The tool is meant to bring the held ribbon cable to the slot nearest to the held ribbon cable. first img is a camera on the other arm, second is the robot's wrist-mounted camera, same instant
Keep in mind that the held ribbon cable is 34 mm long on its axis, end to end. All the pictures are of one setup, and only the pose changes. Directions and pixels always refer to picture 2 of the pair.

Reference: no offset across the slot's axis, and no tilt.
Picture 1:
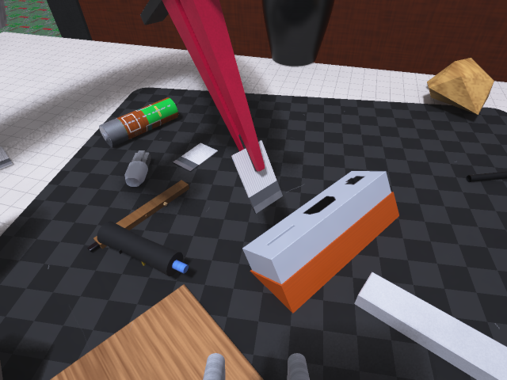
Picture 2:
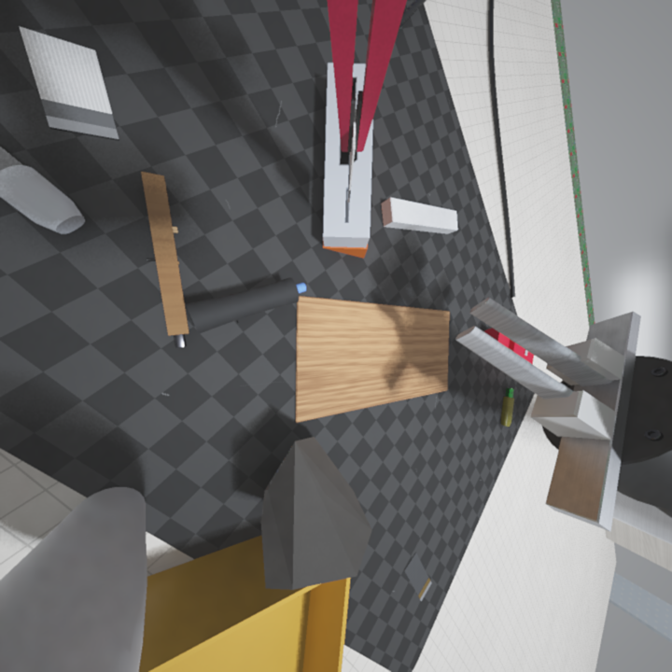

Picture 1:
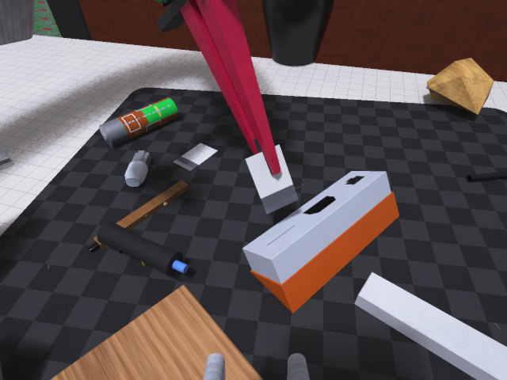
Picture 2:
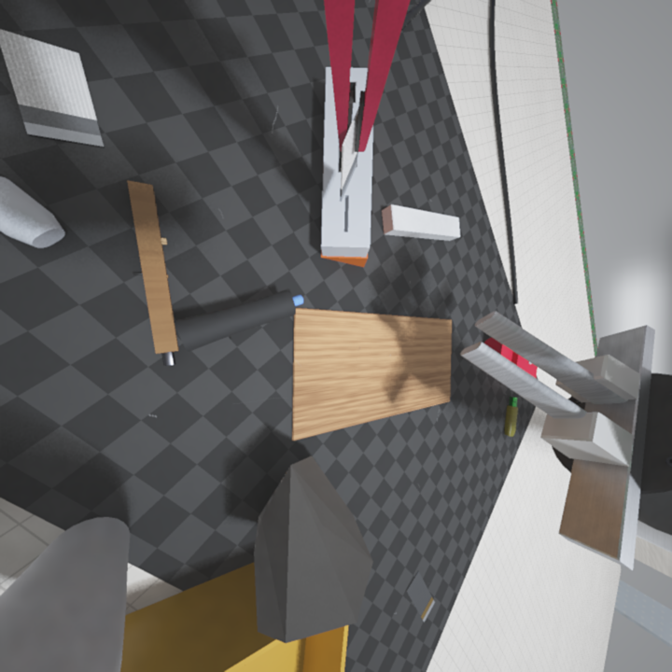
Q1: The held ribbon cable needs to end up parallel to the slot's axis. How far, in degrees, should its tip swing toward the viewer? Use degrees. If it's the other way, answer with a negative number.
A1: 0
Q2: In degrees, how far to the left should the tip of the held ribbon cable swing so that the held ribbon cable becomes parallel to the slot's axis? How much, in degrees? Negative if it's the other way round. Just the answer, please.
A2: 0
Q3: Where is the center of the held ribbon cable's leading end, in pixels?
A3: x=347, y=183
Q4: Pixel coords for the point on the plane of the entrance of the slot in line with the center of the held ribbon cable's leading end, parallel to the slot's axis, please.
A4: x=346, y=199

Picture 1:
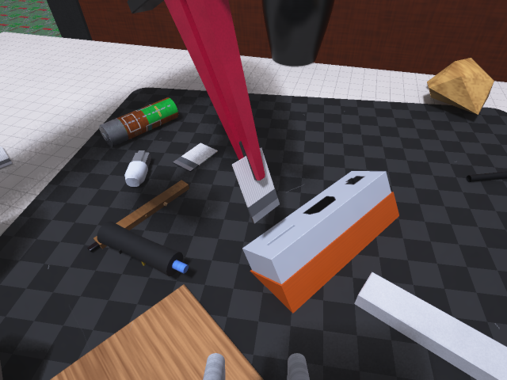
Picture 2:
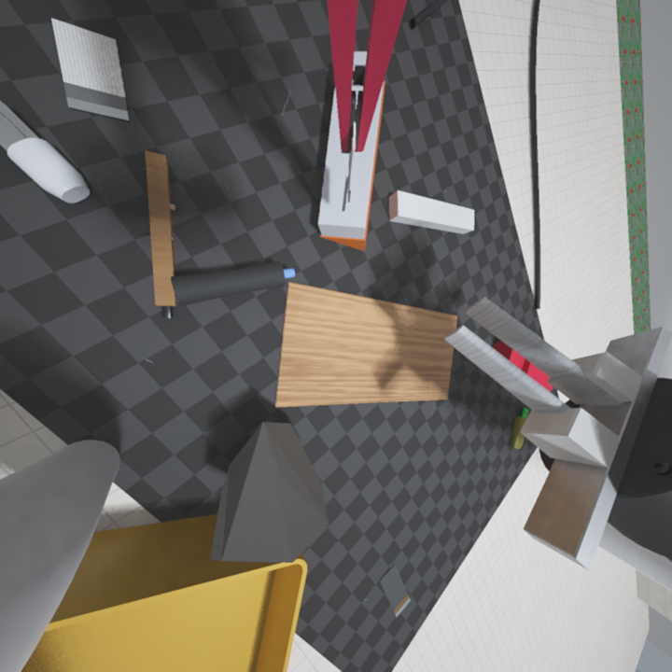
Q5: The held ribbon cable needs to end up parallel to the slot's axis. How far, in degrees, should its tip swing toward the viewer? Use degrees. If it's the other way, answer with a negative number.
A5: 1
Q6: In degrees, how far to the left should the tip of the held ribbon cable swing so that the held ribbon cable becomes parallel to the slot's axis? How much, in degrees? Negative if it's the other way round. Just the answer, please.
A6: -6
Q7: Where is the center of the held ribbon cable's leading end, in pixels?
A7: x=349, y=182
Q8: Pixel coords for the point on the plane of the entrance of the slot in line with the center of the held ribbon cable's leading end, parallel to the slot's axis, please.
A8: x=350, y=203

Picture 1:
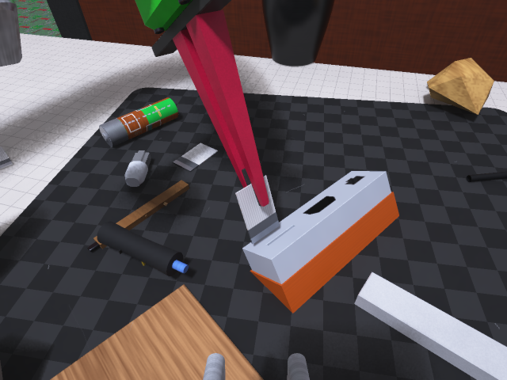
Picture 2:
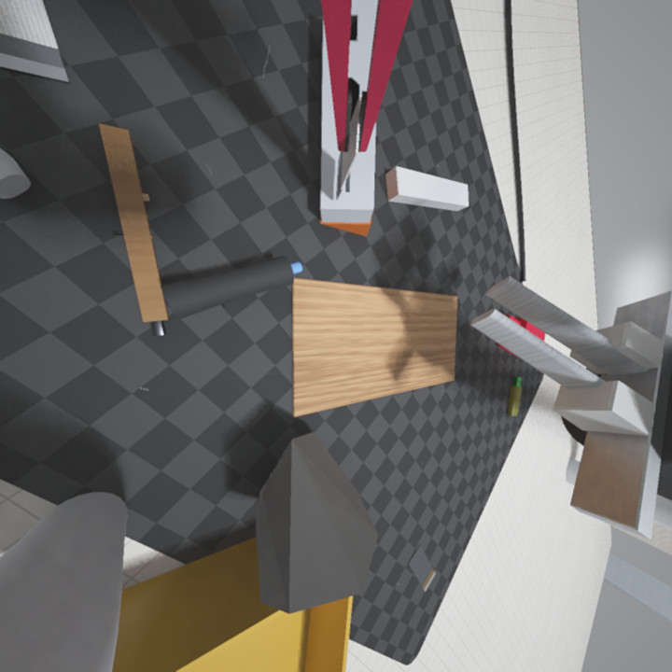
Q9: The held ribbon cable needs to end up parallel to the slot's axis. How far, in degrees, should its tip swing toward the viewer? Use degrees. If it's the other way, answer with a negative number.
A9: 1
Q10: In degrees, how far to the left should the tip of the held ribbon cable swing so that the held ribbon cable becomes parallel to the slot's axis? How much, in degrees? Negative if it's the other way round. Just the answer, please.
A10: -13
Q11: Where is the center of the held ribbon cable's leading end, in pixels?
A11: x=337, y=179
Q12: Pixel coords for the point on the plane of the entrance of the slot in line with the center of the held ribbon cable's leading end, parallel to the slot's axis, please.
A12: x=337, y=183

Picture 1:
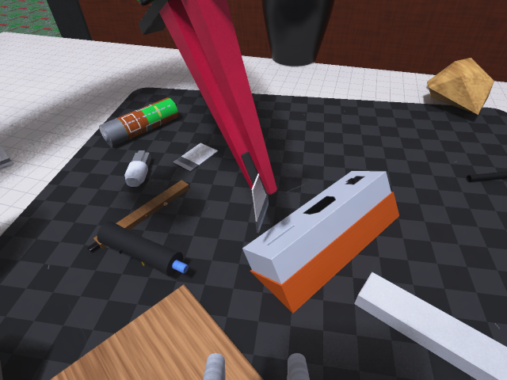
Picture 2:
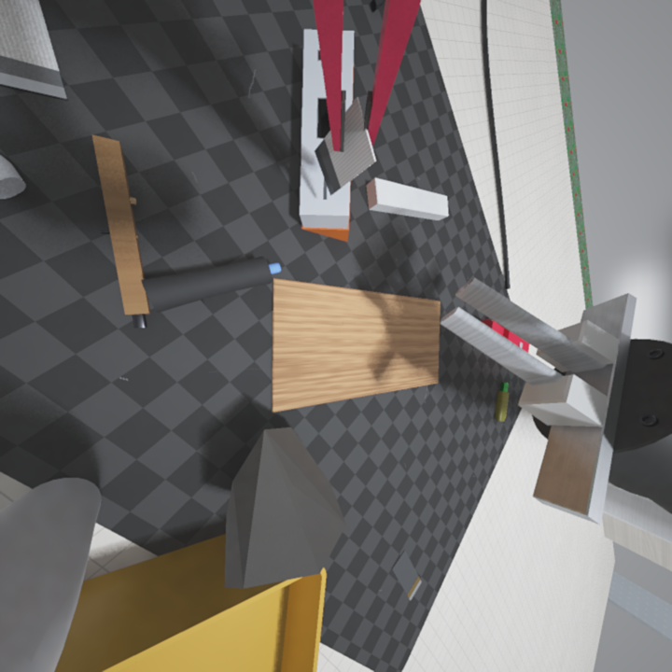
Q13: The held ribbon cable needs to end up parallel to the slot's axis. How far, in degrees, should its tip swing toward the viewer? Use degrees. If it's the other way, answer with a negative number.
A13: 10
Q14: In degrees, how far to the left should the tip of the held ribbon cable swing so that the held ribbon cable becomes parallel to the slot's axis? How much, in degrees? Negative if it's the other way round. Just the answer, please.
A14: -31
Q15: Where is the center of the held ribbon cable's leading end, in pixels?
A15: x=323, y=173
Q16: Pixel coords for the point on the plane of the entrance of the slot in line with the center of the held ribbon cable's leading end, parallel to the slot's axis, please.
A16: x=324, y=192
